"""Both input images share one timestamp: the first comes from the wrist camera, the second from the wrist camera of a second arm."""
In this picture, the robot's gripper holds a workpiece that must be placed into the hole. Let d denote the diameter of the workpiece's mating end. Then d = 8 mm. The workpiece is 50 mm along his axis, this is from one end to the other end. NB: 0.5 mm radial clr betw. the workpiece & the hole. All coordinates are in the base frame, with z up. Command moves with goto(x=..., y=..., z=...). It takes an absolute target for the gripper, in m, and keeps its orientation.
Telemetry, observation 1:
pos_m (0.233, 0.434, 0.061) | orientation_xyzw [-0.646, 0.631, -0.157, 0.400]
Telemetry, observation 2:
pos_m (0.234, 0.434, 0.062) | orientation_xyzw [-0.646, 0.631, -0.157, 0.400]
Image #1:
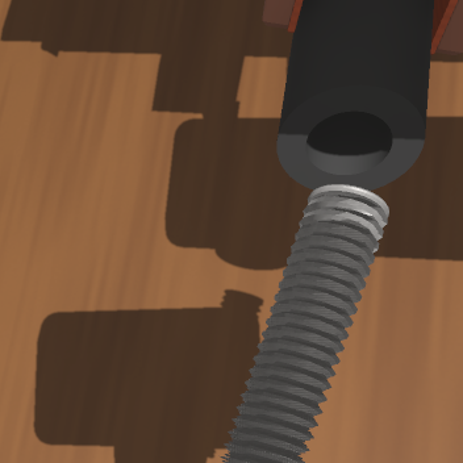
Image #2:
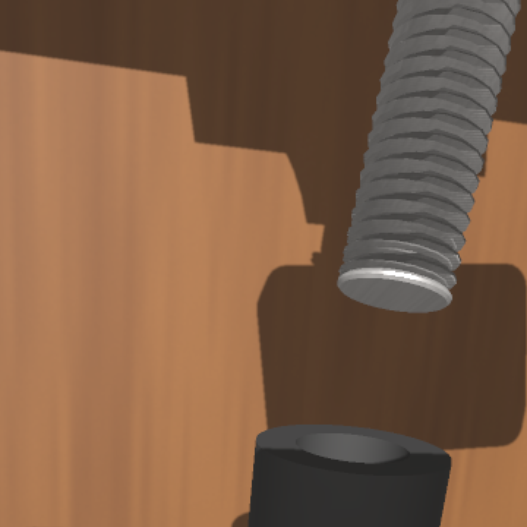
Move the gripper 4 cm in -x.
goto(x=0.194, y=0.434, z=0.062)
